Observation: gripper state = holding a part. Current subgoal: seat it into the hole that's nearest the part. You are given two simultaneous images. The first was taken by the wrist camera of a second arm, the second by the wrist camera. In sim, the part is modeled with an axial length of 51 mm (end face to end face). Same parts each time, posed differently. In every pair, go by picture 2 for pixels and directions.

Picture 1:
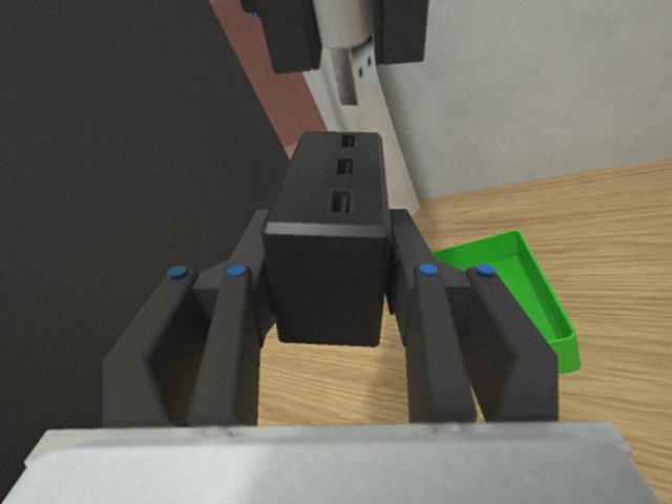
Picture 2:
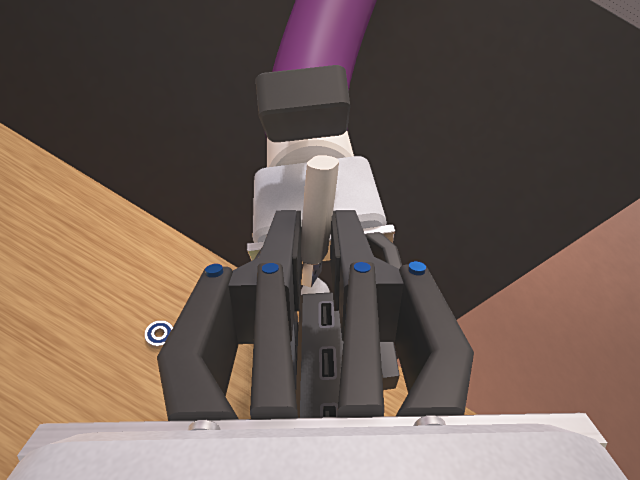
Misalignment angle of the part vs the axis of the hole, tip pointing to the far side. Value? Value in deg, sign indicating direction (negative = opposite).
-12
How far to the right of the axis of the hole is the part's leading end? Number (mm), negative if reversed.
-4.3
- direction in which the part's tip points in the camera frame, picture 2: [-0.10, 0.83, 0.54]

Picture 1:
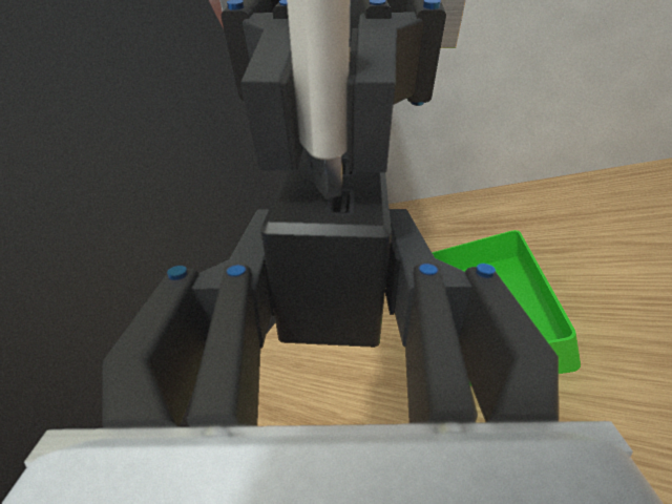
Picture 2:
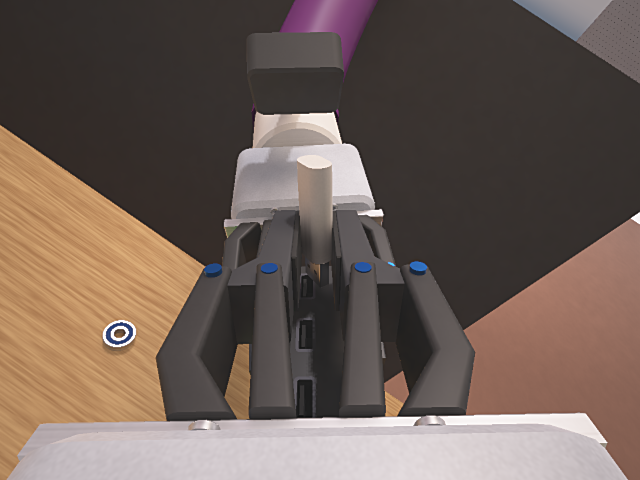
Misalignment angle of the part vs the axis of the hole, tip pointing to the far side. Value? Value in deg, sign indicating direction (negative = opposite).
-8
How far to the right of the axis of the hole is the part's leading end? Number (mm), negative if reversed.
4.5
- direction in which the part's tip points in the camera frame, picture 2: [0.01, 0.84, 0.54]

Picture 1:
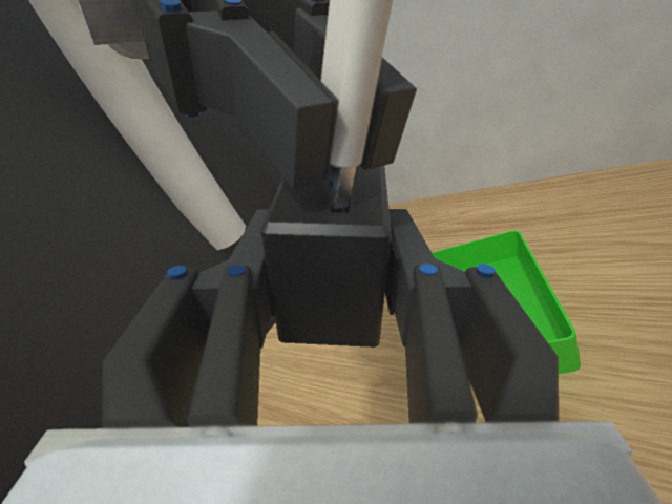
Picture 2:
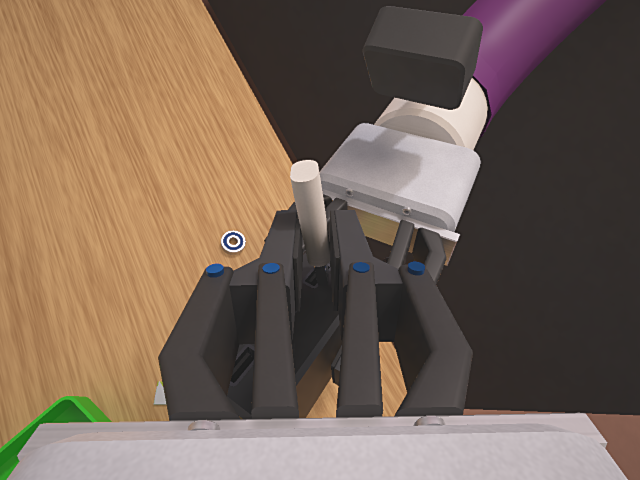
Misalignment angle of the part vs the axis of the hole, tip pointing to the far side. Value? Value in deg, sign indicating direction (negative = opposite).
-5
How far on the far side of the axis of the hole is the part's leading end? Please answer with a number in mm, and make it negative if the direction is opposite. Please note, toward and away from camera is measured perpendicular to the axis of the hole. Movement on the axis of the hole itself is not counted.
-1.5
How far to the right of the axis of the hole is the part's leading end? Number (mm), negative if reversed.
2.3
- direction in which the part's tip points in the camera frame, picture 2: [0.12, 0.74, 0.66]

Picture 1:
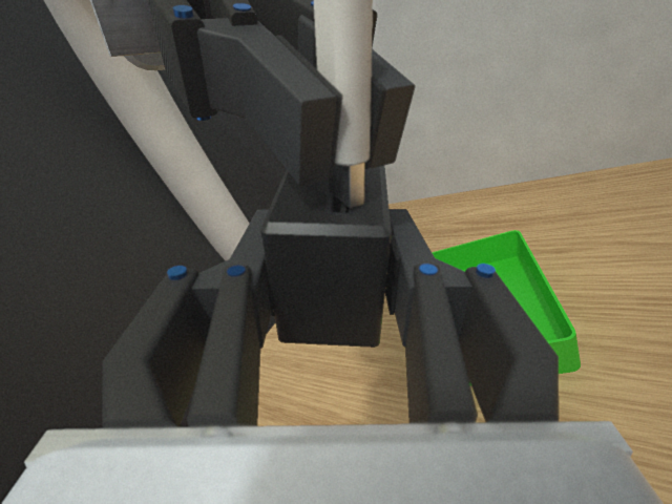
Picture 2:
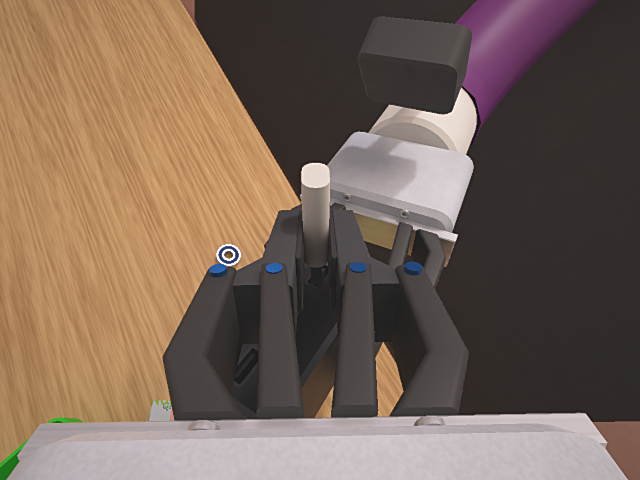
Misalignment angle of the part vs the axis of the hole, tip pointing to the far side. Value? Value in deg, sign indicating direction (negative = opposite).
2
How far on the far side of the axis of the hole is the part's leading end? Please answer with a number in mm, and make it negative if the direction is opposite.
0.2
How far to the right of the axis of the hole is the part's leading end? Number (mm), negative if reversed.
-1.6
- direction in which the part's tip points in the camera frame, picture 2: [-0.01, 0.70, 0.71]
